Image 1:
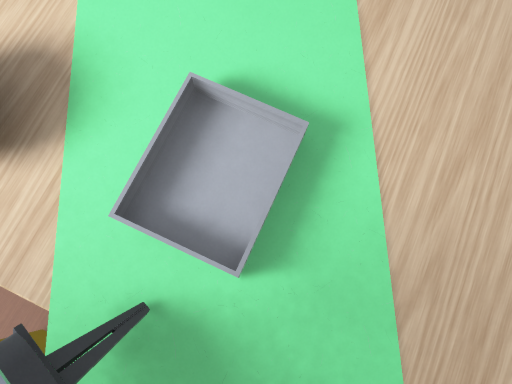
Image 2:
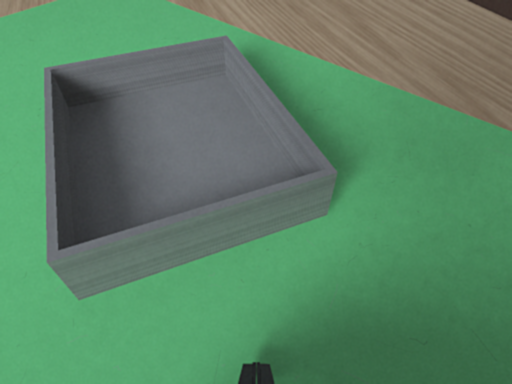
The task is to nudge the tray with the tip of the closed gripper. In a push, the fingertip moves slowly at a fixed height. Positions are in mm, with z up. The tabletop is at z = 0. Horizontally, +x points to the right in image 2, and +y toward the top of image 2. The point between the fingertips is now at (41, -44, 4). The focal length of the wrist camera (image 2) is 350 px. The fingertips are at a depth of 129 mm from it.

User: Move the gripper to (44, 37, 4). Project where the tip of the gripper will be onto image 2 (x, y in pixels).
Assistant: (261, 203)

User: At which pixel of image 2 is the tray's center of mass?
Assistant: (173, 142)

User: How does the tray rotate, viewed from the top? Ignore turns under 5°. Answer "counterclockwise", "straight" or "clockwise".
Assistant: counterclockwise
